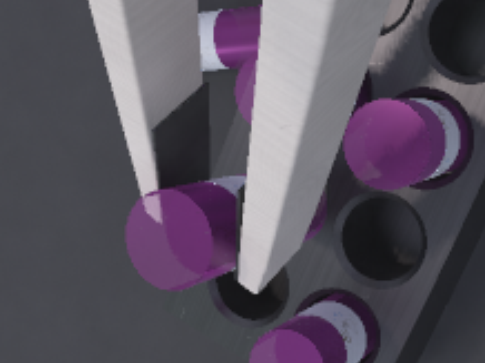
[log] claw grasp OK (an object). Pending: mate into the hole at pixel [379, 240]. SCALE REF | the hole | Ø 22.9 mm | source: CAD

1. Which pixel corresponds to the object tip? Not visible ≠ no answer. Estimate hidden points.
(292, 204)
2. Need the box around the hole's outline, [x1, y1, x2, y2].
[339, 198, 420, 282]
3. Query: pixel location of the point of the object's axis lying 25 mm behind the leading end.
(249, 216)
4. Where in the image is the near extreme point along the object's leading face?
(322, 192)
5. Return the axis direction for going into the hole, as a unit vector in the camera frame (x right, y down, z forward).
[0.48, -0.13, 0.87]
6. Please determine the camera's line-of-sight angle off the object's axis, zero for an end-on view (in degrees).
25
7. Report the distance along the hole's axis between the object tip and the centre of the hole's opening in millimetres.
13 mm
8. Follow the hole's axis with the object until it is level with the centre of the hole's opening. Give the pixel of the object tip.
(311, 199)
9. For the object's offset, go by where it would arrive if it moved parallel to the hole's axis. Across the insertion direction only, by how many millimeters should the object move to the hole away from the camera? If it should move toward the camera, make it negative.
-14 mm
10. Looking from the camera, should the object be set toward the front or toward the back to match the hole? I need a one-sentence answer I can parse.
It should be set toward the front.
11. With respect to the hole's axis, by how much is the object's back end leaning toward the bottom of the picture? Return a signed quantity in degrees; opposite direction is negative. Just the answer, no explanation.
0
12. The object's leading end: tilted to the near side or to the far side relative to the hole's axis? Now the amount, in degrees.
0 degrees
